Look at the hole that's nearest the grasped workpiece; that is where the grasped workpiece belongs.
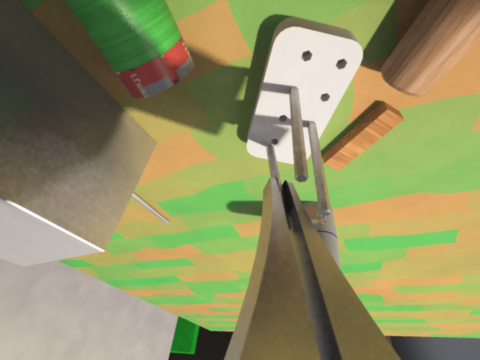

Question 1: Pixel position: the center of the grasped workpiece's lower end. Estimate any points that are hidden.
x=269, y=146

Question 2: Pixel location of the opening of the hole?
x=274, y=141

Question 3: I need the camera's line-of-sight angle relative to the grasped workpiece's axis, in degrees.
31

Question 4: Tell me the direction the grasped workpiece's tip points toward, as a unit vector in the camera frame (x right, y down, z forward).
[0.00, -0.62, 0.78]

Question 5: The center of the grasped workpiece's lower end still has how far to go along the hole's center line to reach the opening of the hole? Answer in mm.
2 mm

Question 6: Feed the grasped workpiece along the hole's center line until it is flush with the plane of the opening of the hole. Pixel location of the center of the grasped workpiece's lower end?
x=269, y=144

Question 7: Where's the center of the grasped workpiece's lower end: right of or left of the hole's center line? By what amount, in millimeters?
3 mm left

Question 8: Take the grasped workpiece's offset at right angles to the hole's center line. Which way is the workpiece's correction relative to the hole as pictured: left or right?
Right

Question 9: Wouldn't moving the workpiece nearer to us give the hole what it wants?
Yes

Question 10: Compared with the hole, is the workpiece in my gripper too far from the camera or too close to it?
It's too far from the camera.

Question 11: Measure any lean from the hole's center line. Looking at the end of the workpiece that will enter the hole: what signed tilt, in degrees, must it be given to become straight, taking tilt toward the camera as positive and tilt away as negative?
10°

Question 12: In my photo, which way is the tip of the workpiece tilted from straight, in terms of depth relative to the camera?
Away from the camera

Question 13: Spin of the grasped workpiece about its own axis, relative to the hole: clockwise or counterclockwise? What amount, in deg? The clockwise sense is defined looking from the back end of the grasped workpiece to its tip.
Hard to tell from this view: somewhere between 22° clockwise and 17° counterclockwise. I'd look again from closer, or from another side.

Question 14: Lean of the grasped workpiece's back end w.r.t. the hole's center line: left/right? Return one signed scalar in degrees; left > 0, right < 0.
-6

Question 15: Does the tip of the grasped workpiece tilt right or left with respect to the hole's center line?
Left
